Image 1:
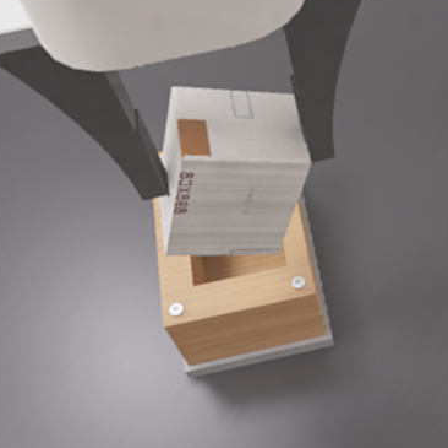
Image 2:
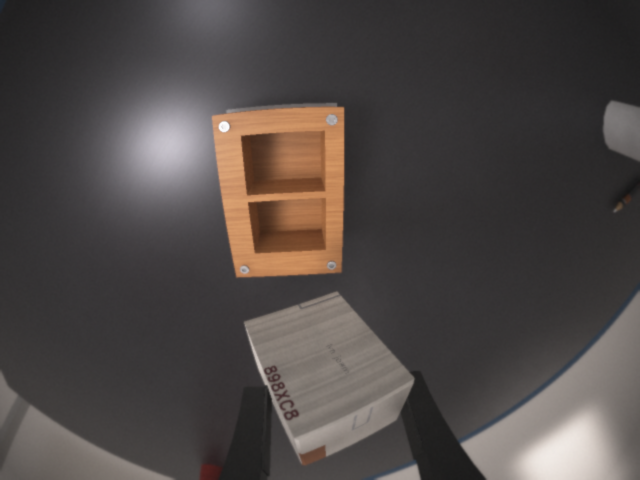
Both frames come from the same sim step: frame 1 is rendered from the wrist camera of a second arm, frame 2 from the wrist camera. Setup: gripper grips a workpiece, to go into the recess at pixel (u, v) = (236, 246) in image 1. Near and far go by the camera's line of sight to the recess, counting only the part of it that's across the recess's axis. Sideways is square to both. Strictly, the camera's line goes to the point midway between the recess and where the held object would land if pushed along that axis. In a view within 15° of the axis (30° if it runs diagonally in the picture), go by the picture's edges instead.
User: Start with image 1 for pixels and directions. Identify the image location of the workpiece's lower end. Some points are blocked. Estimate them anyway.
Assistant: [217, 222]
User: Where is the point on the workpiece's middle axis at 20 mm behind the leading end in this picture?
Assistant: [227, 182]
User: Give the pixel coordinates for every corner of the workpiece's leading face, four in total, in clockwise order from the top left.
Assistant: [160, 190], [263, 192], [275, 253], [167, 255]
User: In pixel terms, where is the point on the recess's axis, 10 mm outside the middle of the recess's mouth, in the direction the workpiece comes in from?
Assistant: [230, 232]
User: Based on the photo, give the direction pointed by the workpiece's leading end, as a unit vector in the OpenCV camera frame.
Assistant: [-0.31, 0.58, 0.75]
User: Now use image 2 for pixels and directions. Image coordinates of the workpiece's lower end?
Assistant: [294, 330]
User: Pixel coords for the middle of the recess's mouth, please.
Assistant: [288, 226]
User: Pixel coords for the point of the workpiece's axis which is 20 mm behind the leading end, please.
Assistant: [317, 368]
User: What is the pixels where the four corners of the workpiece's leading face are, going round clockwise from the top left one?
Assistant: [246, 321], [334, 292], [333, 336], [258, 364]
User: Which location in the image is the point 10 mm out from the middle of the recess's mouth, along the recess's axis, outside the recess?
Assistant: [287, 236]
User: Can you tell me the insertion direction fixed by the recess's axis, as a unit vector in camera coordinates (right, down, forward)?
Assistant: [-0.05, -0.48, 0.87]
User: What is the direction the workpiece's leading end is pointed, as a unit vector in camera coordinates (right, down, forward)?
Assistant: [-0.42, -0.43, 0.80]
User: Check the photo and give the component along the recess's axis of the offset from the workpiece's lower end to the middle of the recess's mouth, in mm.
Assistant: 47.1
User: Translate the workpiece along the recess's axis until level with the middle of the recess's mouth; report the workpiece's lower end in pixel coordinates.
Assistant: [294, 264]
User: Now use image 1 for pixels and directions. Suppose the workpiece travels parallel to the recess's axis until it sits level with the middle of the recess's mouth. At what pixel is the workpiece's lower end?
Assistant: [247, 292]
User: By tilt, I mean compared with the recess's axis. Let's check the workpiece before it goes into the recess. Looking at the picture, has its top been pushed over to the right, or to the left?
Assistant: Right
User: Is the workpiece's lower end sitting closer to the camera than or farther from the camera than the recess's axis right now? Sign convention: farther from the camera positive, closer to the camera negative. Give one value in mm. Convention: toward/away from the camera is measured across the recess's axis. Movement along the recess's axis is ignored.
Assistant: -21.8
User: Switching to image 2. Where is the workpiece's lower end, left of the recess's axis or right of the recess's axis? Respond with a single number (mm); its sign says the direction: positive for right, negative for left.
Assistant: 3.4
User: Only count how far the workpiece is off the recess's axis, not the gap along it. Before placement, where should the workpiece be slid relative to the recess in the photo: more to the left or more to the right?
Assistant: It should be slid more to the left.
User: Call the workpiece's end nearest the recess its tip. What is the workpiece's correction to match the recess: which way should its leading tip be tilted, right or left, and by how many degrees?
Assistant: Right, 22 degrees
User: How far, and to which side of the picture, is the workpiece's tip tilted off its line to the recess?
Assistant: 22° to the left
